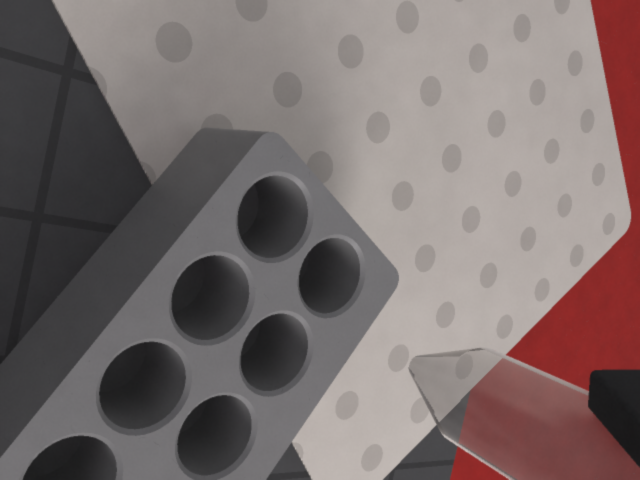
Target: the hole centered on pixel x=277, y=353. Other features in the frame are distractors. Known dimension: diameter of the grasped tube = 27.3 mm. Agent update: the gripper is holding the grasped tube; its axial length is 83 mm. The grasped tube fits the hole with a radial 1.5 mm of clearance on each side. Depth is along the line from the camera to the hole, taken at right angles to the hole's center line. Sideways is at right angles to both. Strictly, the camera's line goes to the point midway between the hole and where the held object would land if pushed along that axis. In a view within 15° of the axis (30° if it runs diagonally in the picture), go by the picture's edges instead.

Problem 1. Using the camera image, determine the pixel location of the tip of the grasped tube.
[417, 366]
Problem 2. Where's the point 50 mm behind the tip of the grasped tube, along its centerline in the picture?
[546, 435]
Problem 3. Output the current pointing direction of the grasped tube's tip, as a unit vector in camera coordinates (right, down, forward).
[-0.49, -0.16, 0.86]
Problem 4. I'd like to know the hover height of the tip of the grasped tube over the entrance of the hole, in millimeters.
65.1 mm
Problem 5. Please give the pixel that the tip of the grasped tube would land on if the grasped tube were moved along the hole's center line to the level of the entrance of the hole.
[296, 312]
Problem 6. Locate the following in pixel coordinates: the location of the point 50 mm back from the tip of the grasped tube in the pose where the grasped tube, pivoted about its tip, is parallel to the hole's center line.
[562, 430]
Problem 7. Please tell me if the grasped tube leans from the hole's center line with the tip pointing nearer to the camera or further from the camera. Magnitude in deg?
Further, 6 degrees
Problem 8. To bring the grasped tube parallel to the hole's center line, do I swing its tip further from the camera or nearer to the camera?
Nearer
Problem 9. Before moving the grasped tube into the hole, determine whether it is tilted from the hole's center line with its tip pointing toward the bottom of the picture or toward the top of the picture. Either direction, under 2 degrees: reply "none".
Up
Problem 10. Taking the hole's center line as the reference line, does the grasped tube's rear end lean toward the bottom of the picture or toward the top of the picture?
Down
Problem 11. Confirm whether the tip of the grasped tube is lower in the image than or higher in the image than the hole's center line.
Higher
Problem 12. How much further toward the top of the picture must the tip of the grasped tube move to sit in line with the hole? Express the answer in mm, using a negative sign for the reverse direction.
-17.1
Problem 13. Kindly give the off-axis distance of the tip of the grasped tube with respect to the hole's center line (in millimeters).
17.1 mm
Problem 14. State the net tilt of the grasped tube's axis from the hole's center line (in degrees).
7 degrees
